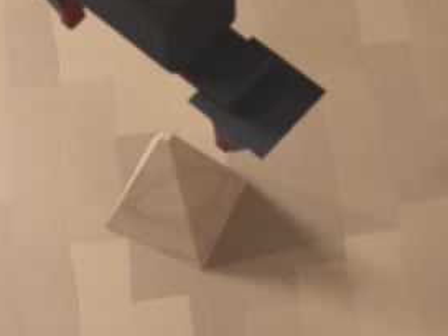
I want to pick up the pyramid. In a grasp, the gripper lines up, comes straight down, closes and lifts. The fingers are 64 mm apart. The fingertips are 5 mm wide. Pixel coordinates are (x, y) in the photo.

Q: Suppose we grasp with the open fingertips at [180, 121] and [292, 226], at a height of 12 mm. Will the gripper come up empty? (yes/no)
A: yes
